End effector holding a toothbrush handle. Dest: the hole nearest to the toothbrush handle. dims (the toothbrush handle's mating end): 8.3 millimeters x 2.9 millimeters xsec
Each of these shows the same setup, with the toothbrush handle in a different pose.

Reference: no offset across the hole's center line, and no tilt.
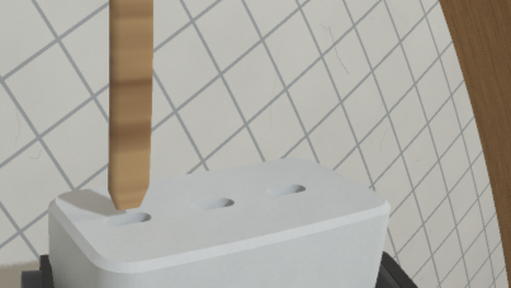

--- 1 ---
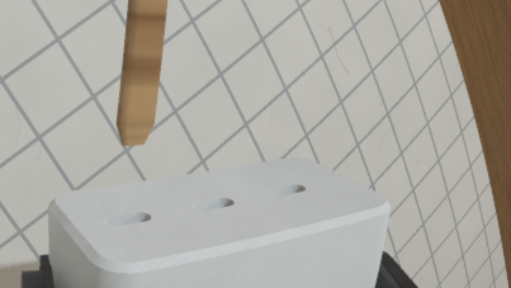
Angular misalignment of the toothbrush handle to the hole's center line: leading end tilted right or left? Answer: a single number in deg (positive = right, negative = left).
-5
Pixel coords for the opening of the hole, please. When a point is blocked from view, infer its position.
(127, 219)
